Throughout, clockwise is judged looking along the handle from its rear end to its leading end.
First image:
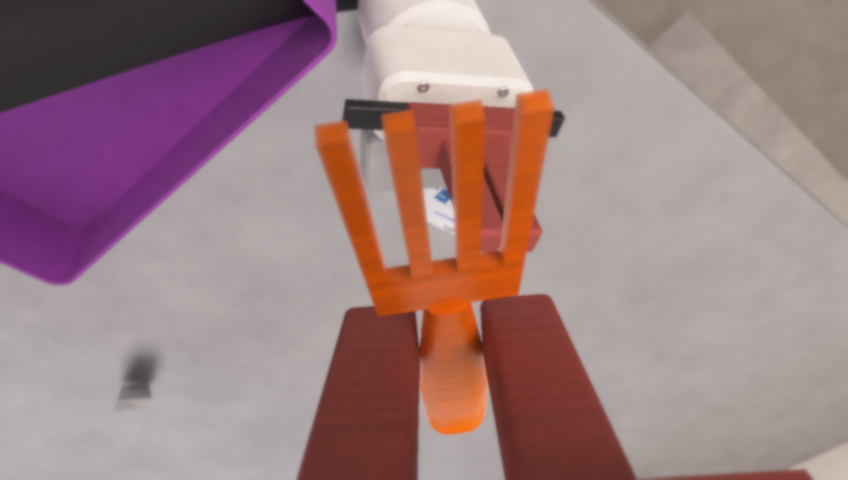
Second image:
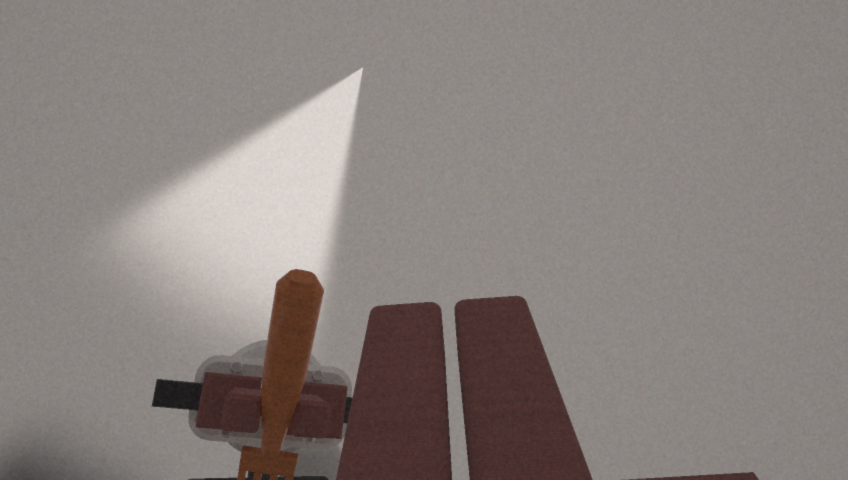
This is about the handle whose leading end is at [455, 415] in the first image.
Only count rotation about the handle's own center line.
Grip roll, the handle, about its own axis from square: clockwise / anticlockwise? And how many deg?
anticlockwise, 5°
